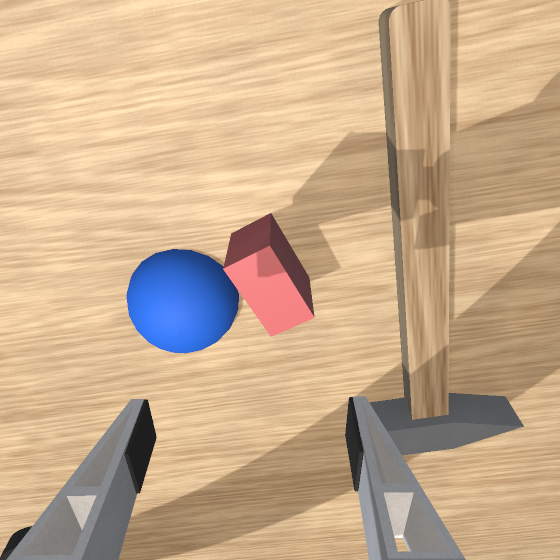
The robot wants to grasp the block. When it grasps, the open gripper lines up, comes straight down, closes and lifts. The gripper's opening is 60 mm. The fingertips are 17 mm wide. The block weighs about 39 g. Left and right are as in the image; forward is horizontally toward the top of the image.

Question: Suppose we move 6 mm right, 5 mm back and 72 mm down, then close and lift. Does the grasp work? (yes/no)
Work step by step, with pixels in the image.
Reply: Open fingertips: [206, 302] and [336, 300]
Their height above the table: 45 mm
Way in: clear.
Between the pads: nothing. They close 6 mm short of it.
Answer: no

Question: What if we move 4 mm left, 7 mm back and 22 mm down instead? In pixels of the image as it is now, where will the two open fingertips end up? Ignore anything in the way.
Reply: [159, 383] and [324, 381]

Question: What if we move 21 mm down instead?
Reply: [168, 370] and [338, 368]
